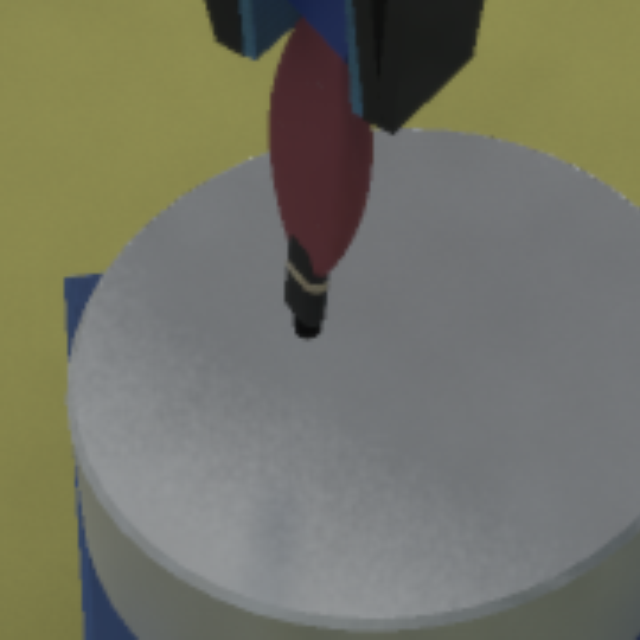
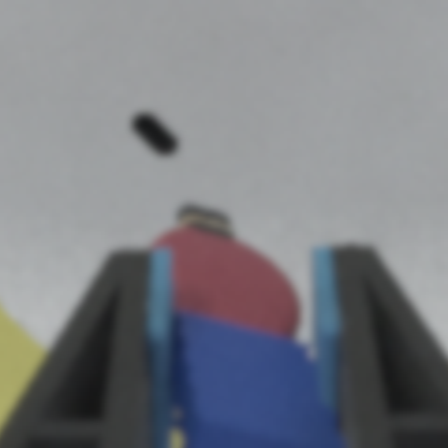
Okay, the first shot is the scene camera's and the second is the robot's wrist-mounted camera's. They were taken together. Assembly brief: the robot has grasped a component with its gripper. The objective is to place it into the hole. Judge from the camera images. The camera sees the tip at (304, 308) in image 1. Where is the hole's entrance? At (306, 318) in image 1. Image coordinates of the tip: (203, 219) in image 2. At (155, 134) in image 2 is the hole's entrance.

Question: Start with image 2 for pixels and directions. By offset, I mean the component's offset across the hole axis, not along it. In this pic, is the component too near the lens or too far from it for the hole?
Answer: Too far
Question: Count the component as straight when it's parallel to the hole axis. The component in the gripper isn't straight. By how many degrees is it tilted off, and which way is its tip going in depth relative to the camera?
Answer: 5°, tip away from the camera
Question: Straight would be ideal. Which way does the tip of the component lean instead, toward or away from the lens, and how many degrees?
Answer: Away from the lens, 5°
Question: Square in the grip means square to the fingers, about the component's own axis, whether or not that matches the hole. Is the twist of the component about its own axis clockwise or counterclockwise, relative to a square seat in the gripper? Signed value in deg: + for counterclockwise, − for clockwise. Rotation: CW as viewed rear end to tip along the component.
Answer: -18
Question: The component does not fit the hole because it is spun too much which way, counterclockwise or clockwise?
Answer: counterclockwise
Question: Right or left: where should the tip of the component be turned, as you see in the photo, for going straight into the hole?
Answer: right
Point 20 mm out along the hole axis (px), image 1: (294, 158)
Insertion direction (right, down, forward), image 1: [-0.03, 0.76, 0.65]
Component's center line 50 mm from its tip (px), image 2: (259, 438)
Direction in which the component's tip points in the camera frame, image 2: [-0.08, -0.29, 0.96]
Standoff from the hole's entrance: 8.2 mm
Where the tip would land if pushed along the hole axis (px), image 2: (204, 185)
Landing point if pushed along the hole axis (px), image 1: (309, 372)
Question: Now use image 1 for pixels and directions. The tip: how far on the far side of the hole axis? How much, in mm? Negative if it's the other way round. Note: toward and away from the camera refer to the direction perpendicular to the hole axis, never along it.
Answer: -6.0
